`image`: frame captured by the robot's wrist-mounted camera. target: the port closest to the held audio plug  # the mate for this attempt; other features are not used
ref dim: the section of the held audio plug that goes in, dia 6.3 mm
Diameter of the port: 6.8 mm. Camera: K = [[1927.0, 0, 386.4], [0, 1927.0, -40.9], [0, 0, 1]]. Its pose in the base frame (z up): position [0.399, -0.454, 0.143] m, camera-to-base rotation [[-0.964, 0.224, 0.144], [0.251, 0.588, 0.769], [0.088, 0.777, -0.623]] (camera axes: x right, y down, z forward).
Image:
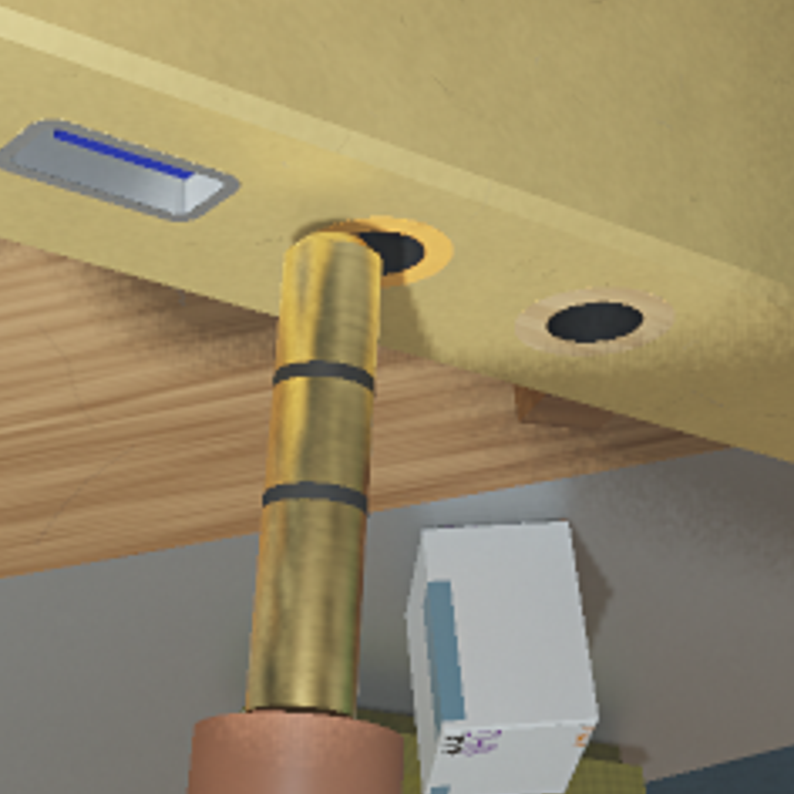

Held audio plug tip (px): (333, 246)
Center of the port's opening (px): (375, 253)
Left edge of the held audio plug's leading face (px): (299, 245)
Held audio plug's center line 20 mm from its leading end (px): (311, 556)
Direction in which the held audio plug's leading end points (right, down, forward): [0.05, -0.84, 0.54]
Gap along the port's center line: 1.4 mm
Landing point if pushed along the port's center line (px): (333, 226)
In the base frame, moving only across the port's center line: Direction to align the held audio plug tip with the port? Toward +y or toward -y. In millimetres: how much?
4.6 mm +y
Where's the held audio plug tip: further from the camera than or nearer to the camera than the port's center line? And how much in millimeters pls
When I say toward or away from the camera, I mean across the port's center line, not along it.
4.1 mm nearer
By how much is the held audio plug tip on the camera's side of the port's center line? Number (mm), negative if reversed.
+4.1
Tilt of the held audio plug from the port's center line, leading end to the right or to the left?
Right
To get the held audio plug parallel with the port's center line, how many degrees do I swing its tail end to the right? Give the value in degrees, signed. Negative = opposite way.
+5.3
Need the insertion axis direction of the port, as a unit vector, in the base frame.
[-0.06, -0.05, -1.00]
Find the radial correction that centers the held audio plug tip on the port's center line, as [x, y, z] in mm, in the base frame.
[-1.7, 4.6, -0.1]
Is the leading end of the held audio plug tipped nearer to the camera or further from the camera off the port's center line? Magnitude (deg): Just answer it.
2.5 deg nearer
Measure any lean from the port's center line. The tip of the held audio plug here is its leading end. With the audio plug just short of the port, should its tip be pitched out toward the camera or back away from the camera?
Back away from the camera
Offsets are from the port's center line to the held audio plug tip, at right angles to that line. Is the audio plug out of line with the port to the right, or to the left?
left
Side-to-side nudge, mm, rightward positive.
2.8 mm
